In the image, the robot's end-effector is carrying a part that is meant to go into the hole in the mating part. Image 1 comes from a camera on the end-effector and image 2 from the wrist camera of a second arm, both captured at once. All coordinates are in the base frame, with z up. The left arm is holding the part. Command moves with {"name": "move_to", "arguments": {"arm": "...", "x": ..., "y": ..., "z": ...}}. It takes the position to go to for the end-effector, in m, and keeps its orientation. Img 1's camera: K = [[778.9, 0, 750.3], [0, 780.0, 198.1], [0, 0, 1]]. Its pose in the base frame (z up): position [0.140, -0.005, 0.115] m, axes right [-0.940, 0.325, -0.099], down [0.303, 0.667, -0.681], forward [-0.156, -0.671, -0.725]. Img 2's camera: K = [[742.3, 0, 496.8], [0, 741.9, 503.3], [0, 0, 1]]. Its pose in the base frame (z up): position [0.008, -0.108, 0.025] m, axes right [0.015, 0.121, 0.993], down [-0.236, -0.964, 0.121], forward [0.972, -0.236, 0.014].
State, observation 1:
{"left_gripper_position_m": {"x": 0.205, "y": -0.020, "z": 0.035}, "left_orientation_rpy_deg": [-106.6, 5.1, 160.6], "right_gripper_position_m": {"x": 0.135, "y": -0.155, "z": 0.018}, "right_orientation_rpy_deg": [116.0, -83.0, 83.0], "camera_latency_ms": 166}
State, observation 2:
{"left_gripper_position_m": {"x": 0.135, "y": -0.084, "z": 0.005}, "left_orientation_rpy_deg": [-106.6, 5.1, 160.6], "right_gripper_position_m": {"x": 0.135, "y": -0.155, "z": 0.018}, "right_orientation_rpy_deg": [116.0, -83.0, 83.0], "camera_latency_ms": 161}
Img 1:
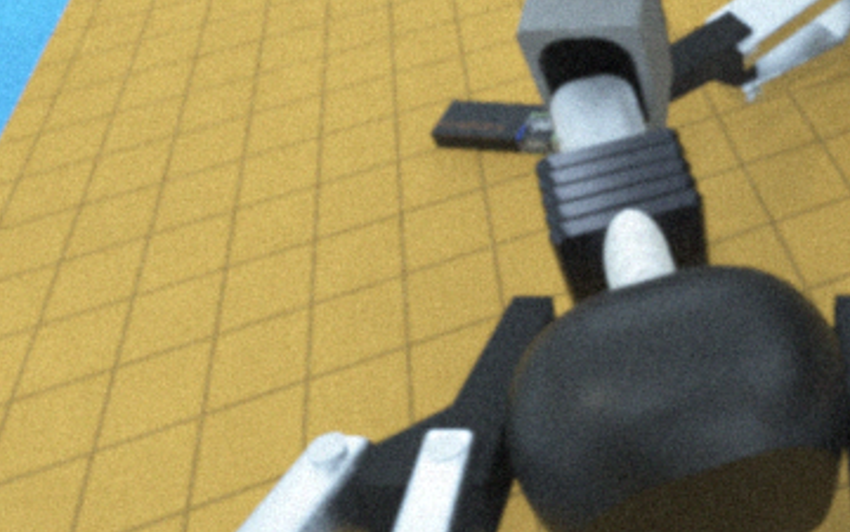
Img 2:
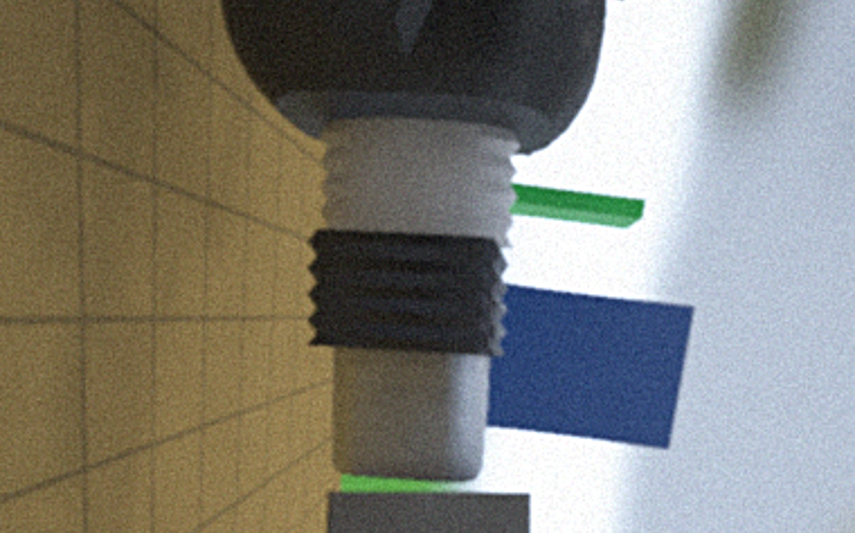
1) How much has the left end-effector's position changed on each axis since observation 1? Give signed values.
{"x": -0.070, "y": -0.064, "z": -0.030}

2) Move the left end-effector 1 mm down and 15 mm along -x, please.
{"name": "move_to", "arguments": {"arm": "left", "x": 0.120, "y": -0.084, "z": 0.004}}

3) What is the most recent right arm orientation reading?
[116.0, -83.0, 83.0]
